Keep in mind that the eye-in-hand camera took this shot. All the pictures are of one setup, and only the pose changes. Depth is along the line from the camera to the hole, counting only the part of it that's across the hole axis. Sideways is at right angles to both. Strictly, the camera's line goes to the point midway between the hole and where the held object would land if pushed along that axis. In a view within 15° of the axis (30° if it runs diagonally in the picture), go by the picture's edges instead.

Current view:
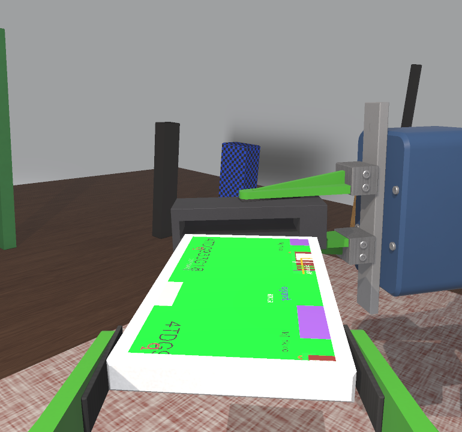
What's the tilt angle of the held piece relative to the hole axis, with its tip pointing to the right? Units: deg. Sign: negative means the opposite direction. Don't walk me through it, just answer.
5
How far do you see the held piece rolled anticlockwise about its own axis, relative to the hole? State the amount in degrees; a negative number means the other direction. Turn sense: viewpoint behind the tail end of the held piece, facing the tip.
-1
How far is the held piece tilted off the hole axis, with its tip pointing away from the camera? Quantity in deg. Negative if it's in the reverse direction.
-1
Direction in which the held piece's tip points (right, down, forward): [0.08, -0.26, 0.96]

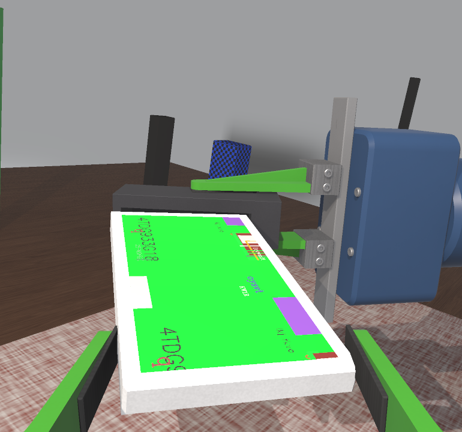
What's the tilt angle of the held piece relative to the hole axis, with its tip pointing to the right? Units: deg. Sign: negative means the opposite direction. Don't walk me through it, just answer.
-17
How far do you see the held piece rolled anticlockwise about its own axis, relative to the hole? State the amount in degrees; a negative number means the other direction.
-4
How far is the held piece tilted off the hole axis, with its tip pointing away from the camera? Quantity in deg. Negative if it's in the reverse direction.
-3
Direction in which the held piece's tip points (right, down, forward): [-0.26, -0.38, 0.89]

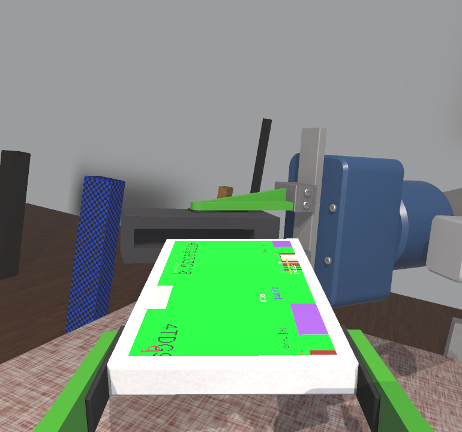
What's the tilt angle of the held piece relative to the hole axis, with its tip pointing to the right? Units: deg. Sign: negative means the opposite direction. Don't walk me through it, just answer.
18
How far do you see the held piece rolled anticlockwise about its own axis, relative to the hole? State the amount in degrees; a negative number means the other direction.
5
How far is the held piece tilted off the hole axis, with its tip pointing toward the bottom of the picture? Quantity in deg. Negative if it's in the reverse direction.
-4
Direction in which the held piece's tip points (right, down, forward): [-0.01, -0.24, 0.97]

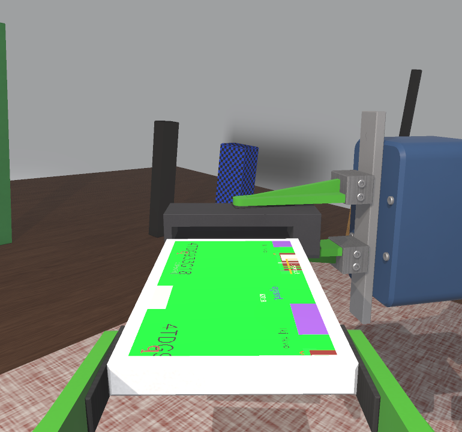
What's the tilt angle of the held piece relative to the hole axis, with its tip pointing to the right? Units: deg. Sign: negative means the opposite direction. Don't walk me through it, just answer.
0
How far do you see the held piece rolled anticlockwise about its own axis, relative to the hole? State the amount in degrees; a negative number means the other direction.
0
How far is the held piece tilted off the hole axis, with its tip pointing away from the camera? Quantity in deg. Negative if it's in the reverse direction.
0
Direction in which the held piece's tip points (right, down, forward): [-0.01, -0.24, 0.97]

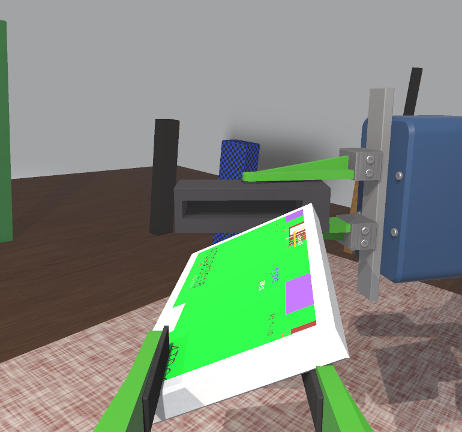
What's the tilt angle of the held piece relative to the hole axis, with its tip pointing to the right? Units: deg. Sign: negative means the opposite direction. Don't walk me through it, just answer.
6
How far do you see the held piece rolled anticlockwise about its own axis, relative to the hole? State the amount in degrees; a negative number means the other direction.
26
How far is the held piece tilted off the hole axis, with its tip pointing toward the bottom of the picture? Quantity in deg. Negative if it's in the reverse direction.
-4
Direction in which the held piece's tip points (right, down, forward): [0.11, -0.29, 0.95]

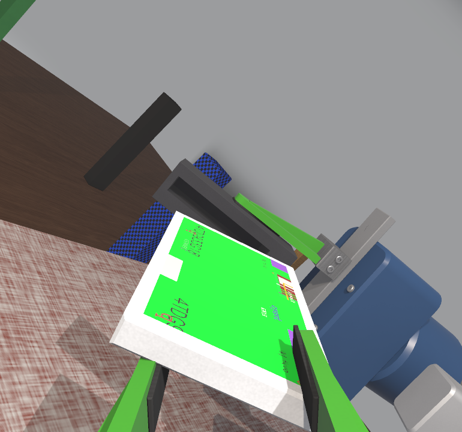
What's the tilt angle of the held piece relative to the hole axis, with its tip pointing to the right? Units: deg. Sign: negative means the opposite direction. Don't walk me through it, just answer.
0
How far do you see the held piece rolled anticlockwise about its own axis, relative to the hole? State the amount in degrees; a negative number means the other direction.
13
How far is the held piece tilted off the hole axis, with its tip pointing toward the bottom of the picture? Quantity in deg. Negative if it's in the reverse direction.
-3
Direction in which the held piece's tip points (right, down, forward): [-0.01, -0.24, 0.97]

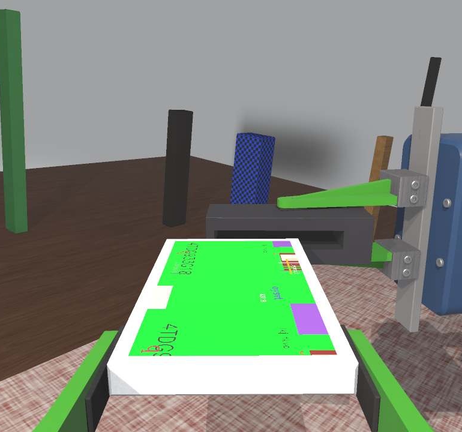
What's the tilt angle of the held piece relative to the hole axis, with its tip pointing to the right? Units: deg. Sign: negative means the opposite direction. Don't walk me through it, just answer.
-2
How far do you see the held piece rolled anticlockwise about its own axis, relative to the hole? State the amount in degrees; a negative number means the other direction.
0
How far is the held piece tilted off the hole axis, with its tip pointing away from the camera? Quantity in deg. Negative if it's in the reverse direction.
1
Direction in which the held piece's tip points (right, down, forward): [-0.01, -0.24, 0.97]

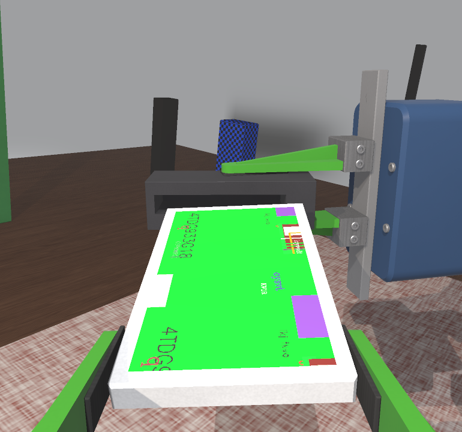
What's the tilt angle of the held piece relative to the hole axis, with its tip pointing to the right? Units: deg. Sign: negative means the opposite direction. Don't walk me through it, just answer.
0
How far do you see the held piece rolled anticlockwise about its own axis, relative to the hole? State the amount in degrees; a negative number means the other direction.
3
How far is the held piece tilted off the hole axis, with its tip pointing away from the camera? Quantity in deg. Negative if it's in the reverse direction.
-8
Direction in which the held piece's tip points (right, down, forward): [0.01, -0.42, 0.91]
